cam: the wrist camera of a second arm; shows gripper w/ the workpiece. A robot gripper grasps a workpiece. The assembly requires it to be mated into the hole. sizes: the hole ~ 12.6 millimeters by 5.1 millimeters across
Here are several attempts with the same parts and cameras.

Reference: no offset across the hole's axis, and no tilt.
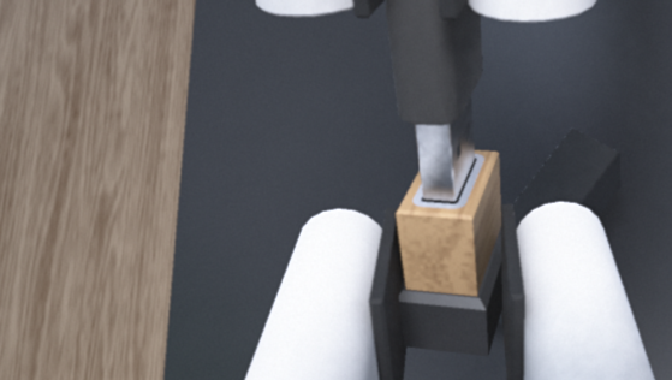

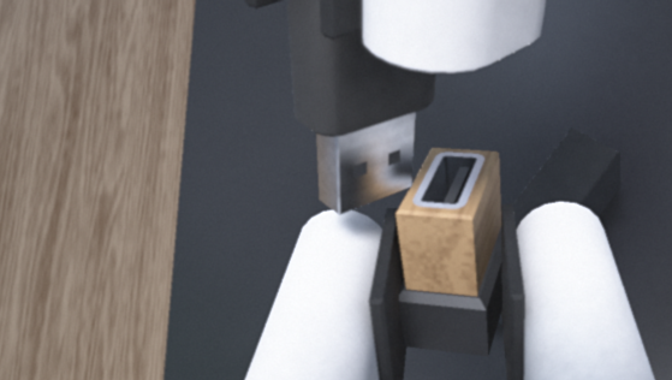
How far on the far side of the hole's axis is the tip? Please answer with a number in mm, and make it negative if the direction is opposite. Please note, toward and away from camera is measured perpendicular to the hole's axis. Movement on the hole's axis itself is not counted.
-3.4
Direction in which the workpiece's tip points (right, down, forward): [-0.10, 0.76, 0.64]

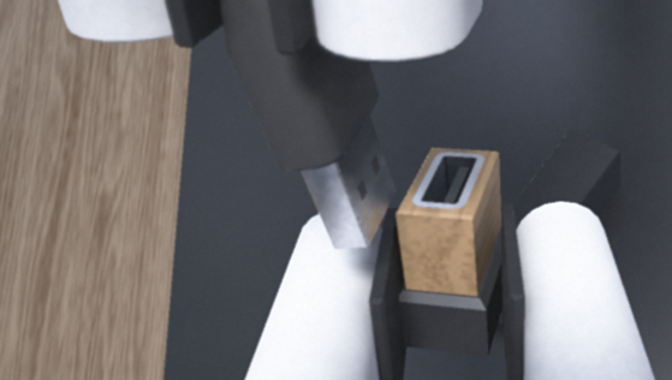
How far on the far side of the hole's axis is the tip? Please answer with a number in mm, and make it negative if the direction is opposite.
-12.4
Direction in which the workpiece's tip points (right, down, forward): [0.23, 0.76, 0.61]

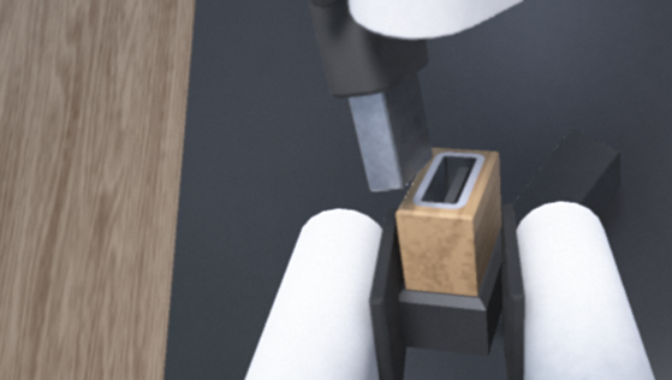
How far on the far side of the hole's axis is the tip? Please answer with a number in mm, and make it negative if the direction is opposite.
-5.1
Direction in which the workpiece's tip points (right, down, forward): [0.16, 0.88, 0.45]

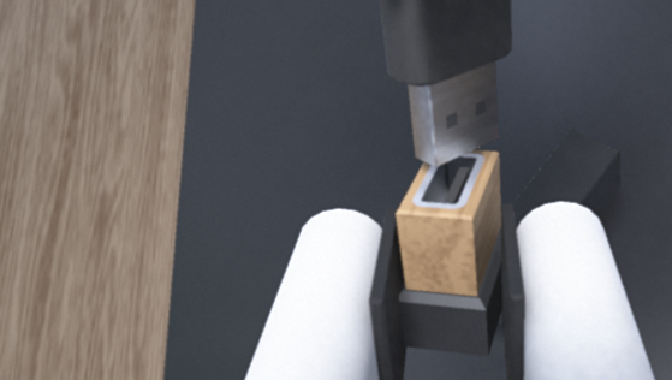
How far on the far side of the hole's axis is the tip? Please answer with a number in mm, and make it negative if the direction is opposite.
4.3
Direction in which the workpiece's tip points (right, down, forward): [0.05, 0.80, 0.60]

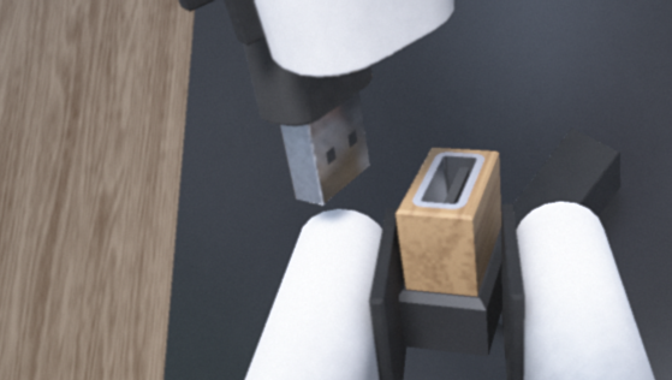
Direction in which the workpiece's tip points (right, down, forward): [0.04, 0.80, 0.60]

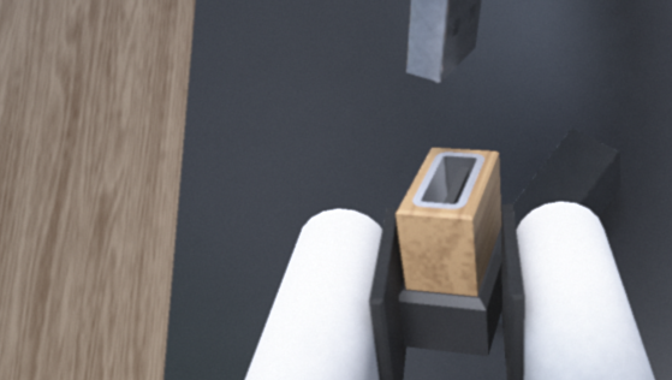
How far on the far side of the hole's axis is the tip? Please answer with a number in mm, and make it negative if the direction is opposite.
0.1
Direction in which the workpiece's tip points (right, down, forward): [-0.12, 0.75, 0.66]

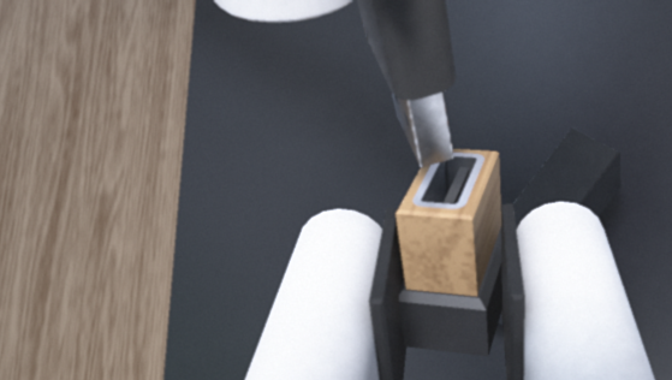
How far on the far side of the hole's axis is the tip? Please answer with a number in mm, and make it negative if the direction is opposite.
0.8
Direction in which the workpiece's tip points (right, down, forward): [0.10, 0.63, 0.77]
